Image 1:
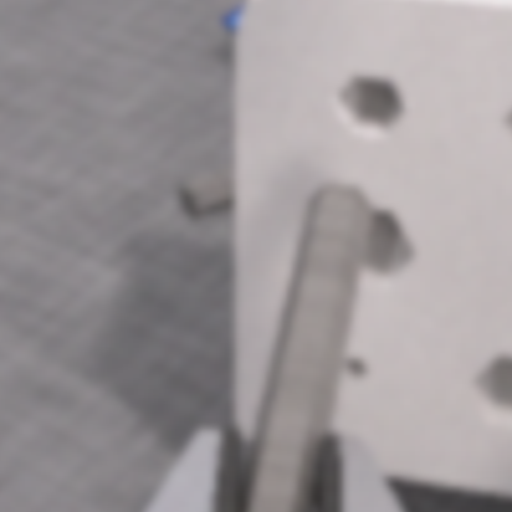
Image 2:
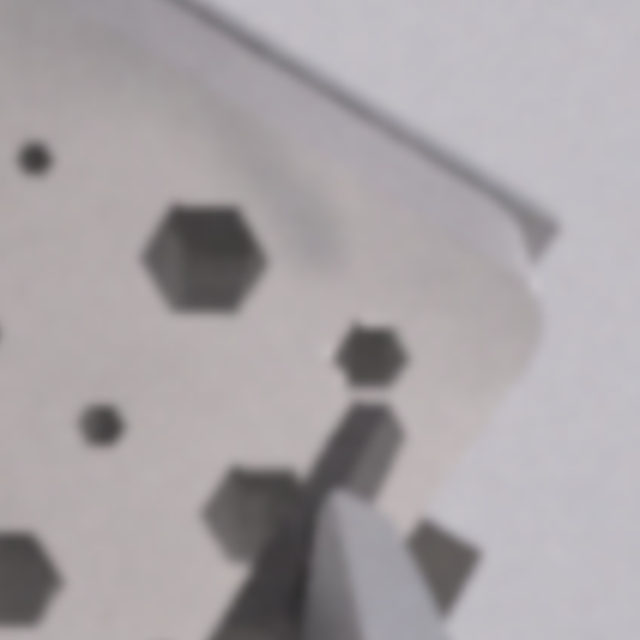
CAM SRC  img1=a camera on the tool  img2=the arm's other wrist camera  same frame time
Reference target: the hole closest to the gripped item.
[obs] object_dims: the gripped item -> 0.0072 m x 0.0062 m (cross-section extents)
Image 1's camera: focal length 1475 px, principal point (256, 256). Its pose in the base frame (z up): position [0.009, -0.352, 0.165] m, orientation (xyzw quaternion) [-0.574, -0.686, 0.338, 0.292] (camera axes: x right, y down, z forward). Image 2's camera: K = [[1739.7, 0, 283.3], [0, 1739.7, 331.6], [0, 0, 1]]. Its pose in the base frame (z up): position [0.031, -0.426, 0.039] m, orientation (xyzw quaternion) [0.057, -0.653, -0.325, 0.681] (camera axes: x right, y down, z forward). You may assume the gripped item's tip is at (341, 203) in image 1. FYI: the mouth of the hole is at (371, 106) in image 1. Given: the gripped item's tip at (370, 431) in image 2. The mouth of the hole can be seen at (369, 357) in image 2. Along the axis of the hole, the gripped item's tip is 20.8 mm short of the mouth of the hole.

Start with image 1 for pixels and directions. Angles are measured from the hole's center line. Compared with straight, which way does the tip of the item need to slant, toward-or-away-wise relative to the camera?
Away from the camera

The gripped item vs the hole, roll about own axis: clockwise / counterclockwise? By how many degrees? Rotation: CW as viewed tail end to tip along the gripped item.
0°

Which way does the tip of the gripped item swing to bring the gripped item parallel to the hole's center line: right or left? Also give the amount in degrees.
3° right

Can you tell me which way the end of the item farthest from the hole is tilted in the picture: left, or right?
Right

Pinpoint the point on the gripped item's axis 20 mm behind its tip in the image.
(310, 345)

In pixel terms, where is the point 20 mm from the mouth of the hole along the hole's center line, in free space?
(343, 200)

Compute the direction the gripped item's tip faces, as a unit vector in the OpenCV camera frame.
[0.19, -0.73, 0.66]

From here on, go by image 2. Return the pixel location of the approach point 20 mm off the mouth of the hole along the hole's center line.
(369, 429)

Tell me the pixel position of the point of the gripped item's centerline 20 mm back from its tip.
(332, 503)

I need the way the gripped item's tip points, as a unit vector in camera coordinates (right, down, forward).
[0.21, -0.25, 0.94]

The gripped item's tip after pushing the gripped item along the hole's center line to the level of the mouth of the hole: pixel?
(369, 356)

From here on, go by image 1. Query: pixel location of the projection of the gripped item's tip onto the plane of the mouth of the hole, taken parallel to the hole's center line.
(370, 106)
